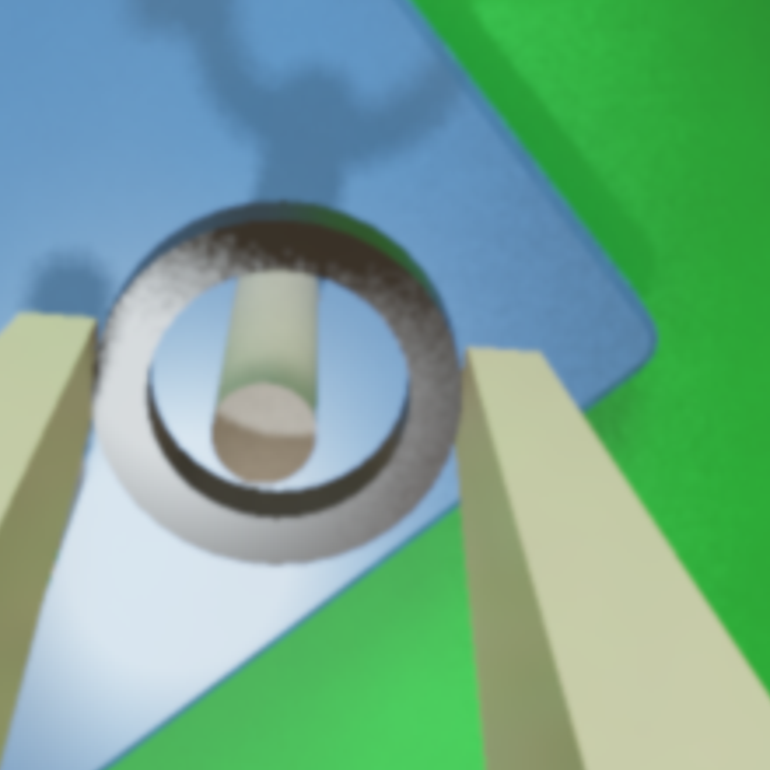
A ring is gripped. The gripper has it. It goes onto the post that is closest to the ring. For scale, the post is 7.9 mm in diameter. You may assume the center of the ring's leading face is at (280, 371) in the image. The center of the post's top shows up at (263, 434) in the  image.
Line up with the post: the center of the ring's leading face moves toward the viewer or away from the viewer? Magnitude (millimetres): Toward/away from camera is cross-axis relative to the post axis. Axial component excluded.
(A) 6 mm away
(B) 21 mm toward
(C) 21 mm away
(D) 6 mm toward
A
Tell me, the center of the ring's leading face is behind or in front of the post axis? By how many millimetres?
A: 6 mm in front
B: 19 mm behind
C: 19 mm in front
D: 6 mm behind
A
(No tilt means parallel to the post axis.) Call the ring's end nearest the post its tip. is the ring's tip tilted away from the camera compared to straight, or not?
no
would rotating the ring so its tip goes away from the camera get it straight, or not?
yes
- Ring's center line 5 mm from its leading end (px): (278, 395)
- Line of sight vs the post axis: 18°
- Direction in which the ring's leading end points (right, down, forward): [-0.09, -0.29, 0.95]
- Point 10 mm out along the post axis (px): (259, 478)
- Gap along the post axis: 4 mm
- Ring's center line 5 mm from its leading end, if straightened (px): (279, 391)
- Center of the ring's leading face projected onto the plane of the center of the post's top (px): (281, 357)
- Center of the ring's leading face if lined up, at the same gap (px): (261, 450)
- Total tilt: 4°
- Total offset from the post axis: 6 mm
